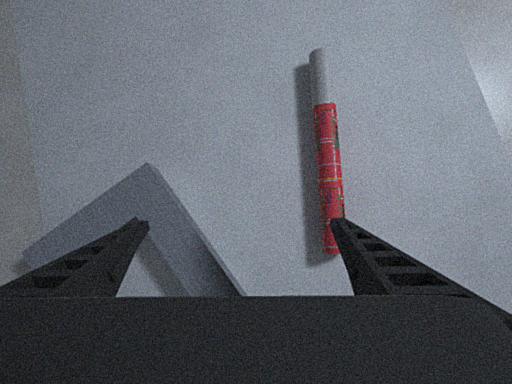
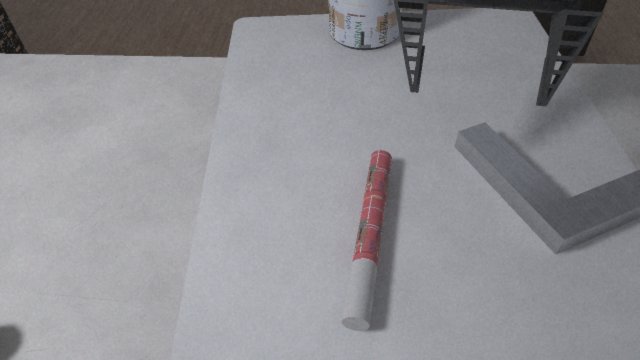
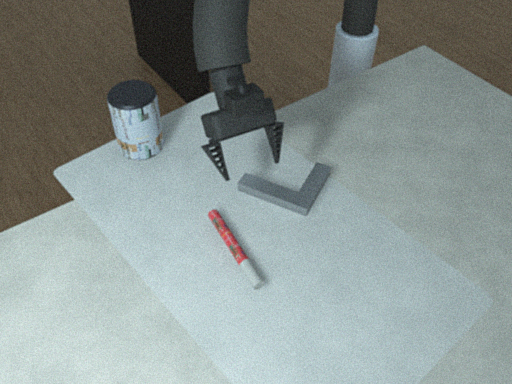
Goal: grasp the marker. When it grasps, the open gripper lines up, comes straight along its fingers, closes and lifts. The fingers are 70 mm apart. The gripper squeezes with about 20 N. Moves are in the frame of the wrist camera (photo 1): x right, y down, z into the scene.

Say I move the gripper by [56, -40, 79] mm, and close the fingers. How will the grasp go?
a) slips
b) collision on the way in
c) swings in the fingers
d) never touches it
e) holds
e
